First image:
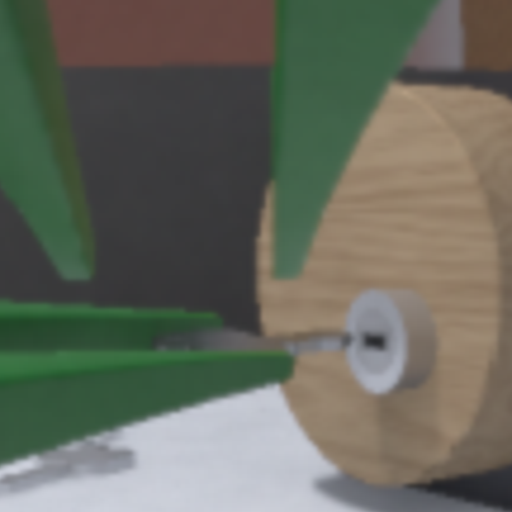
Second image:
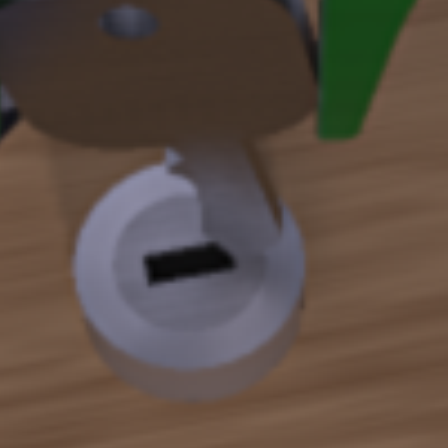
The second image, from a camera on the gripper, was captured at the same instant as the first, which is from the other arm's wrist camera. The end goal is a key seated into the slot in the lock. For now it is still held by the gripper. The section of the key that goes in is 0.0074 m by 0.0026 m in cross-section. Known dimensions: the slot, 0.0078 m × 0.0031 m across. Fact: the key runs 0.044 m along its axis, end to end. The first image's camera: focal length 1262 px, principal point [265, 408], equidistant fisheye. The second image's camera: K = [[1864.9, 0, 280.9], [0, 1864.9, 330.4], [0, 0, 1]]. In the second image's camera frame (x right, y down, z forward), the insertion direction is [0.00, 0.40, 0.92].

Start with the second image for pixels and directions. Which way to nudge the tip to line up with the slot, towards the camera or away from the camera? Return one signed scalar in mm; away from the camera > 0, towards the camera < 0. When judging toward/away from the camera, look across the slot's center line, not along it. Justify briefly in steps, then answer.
The second image: tip at [247, 242], slot at [189, 262]
The first image: tip at [348, 338], slot at [374, 341]
Let g be the gap along the axis, d the offset away from the second image's camera, and s the offset to the right in the second image
s ≈ 5.1 mm
In the second image it looks 1.2 mm out along the axis: 0.43 g + 0.9 d - 0.03 s = 1.2
In the first image it looks 5.1 mm out along the axis: 0.81 g + 0.14 d + 0.58 s = 5.1
Solving: g = 2.6 mm, d = 0.3 mm
Final answer: -0.3
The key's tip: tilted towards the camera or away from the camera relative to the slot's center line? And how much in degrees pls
1 degree away
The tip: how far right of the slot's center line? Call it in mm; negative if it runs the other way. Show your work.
Tip at [247, 242], slot at [189, 262]
Gap along the axis ≈ 2.6 mm
Pushed straight in, it lands at [247, 255]
Its miss has a component of 58.7 px right
Scale that way ≈ 11.47 px/mm
Offset = 58.7 / 11.47 = 5.1 mm
Final answer: 5.1
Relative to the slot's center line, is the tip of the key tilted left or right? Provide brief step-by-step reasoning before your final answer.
Tip at [247, 242]
30 mm back along its center line: [163, 70]
If it were straight, that would be at [240, 58]
The difference has a component of 77.1 px left
At about 14.04 px/mm, that's 77.1 / 14.04 = 5.5 mm
Its rear end leans asin(5.5 / 30) = 11° that way, so its tip points right
Final answer: right
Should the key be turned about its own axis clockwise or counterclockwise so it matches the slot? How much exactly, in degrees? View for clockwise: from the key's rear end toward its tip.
12 degrees counterclockwise
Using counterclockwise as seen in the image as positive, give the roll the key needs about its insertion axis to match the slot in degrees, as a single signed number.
12
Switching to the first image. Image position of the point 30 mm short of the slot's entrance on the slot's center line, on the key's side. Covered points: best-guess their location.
[242, 353]
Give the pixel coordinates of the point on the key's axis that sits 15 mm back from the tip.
[293, 346]
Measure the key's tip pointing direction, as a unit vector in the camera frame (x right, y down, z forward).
[0.74, -0.13, 0.66]
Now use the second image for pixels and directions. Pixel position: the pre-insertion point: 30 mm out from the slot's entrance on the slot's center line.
[170, 84]
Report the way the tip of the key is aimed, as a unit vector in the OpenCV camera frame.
[0.18, 0.37, 0.91]
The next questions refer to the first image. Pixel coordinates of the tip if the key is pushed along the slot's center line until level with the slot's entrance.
[358, 337]
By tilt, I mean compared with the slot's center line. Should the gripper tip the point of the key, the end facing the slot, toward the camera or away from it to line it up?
Toward the camera
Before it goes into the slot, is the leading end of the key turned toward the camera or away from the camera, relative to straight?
away
